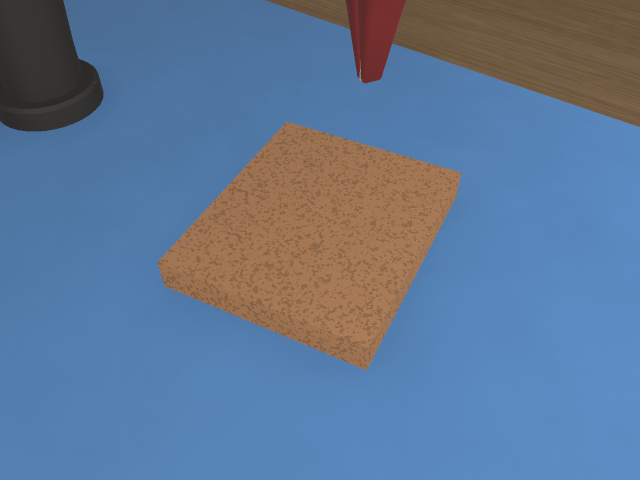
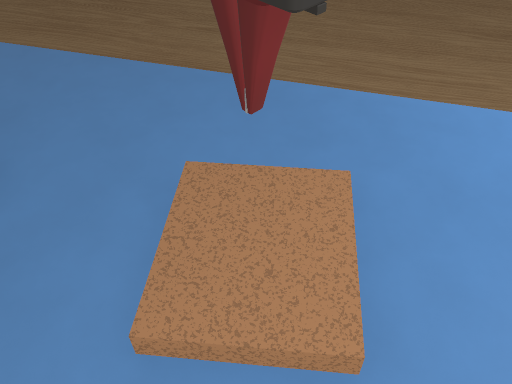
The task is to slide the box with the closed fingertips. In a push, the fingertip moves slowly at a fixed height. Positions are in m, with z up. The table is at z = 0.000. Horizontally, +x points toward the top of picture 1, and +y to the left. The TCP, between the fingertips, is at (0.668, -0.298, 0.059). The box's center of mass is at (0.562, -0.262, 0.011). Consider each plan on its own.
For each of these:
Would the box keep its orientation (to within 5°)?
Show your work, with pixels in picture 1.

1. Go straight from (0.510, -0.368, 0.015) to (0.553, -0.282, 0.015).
Center of mass: (320, 226)
Path: (495, 281) to (351, 232)
Looking along the push, its line passes 0.001 m right of the center of mass.
That leaves almost no lever to turn it.
Answer: Yes

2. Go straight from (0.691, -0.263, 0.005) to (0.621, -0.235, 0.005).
Center of mass: (320, 226)
Path: (321, 121) to (283, 176)
Looking along the push, its line passes 0.047 m right of the center of mass.
Pushing on the right turns it counterclockwise.
Answer: No

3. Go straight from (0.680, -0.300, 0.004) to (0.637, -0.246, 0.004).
Center of mass: (320, 226)
Path: (367, 130) to (298, 164)
Looking along the push, its line passes 0.068 m right of the center of mass.
Pushing on the right turns it counterclockwise.
Answer: No

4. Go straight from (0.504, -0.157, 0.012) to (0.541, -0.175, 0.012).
Center of mass: (320, 226)
Path: (145, 293) to (184, 249)
Looking along the push, its line passes 0.068 m left of the center of mass.
Pushing on the left turns it clockwise.
Answer: No

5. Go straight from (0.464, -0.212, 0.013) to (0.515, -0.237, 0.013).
Center of mass: (320, 226)
Path: (229, 348) to (279, 278)
Looking along the push, its line passes 0.001 m left of the center of mass.
That leaves almost no lever to turn it.
Answer: Yes
